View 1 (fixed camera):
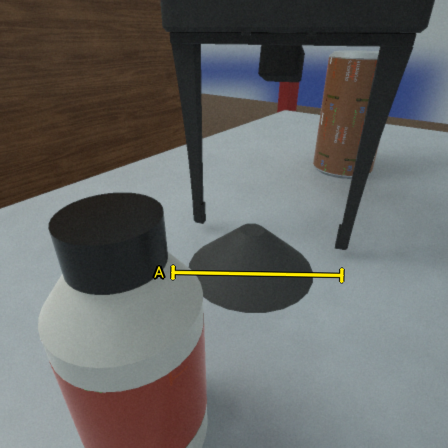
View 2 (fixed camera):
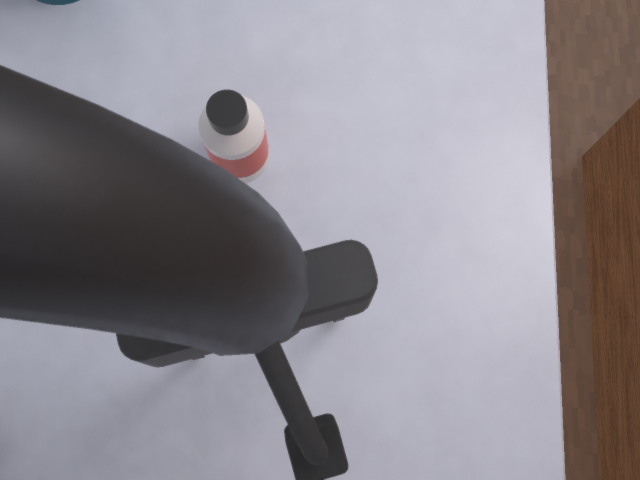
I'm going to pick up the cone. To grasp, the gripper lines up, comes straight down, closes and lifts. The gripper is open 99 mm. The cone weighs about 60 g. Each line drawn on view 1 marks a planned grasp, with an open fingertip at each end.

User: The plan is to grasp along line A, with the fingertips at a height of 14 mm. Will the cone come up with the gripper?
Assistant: No
